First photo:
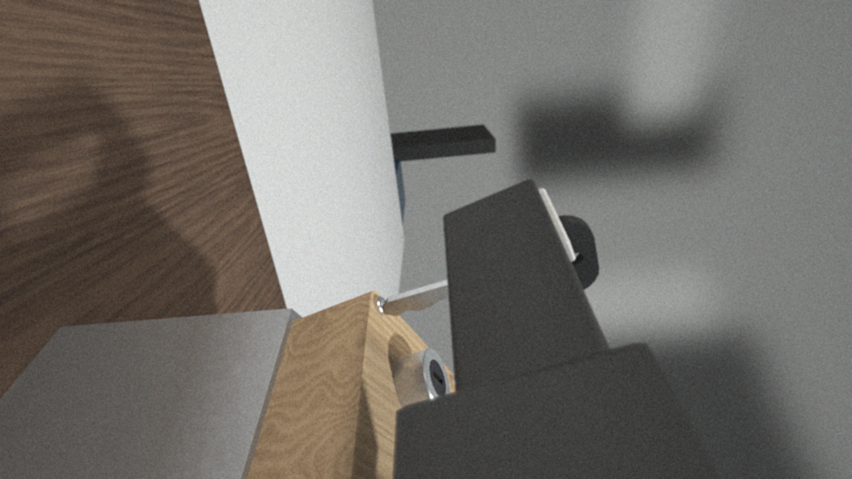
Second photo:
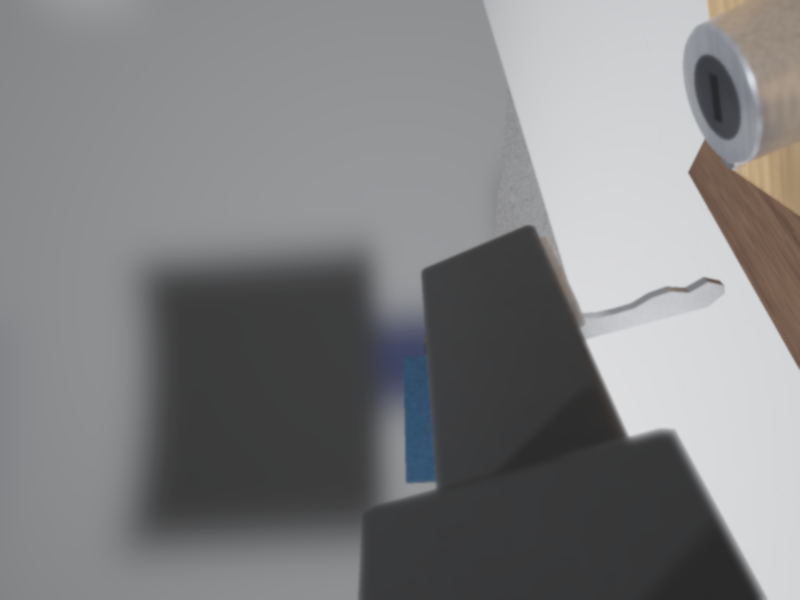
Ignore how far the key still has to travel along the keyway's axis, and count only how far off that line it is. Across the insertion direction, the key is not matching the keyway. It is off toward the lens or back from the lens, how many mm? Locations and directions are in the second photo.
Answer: Back from the lens, 25 mm.

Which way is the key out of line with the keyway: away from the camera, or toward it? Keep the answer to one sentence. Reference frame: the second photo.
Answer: It is out of line away from the camera.

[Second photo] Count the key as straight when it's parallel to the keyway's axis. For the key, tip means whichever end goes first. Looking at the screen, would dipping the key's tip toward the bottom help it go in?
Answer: No

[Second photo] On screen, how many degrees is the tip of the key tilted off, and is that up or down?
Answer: 4°, down

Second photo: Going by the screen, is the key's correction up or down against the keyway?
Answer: The correction is up on the screen.

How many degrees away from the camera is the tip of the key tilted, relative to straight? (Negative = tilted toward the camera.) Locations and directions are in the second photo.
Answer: 3°

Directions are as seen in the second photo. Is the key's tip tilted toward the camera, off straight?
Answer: No.
